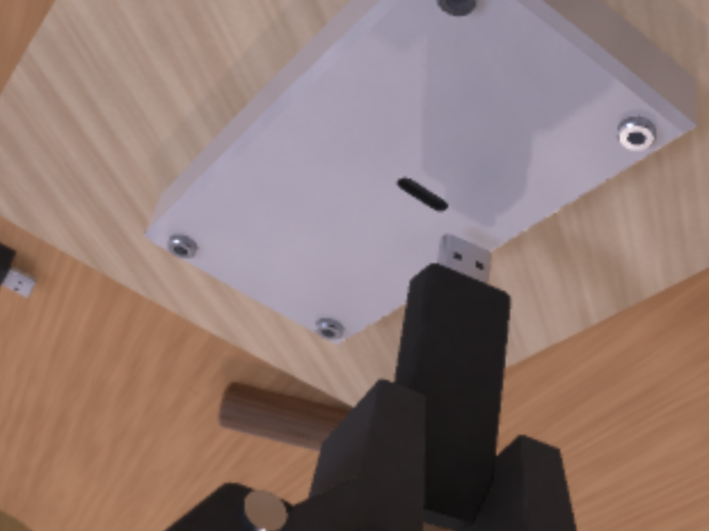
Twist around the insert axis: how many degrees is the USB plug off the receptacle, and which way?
8°, counterclockwise

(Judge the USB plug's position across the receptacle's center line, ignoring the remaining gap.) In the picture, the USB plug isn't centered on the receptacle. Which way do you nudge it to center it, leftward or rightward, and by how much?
Leftward, 7.5 mm

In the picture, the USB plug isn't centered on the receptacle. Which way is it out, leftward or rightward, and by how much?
Rightward, 7.5 mm

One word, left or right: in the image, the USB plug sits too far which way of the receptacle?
right

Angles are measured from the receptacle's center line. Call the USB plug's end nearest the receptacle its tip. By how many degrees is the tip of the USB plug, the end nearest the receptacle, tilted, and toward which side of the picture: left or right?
3° to the left

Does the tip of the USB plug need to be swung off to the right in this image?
Yes.

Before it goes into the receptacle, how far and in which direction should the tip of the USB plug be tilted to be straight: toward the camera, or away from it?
4° away from the camera

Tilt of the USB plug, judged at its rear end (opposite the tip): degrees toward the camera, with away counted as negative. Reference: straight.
-4°

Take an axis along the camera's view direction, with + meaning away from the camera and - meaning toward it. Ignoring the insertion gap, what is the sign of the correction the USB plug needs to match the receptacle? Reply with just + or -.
-

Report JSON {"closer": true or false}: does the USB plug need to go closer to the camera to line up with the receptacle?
{"closer": true}
